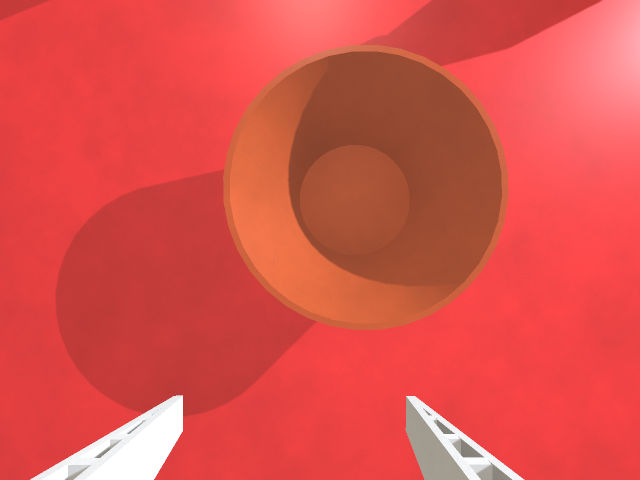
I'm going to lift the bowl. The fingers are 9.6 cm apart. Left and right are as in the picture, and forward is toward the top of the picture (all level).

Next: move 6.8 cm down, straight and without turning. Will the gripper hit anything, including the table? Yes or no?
No

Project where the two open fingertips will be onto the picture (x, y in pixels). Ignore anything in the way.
(225, 358) and (378, 358)

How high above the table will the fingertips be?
2.7 cm

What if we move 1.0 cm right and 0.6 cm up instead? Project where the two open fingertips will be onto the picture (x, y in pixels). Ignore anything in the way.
(201, 420) and (433, 420)

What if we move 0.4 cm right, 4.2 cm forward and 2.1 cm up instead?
(170, 327) and (430, 328)

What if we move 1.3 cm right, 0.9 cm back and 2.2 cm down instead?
(227, 408) and (420, 408)

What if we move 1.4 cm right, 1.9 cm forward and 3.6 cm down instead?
(235, 343) and (414, 343)

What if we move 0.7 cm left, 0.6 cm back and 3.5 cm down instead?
(196, 390) and (376, 390)

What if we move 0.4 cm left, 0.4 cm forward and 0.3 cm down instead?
(176, 400) and (395, 400)

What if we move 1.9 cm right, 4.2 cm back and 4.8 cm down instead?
(248, 444) and (416, 444)

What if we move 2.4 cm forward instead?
(183, 358) and (405, 358)
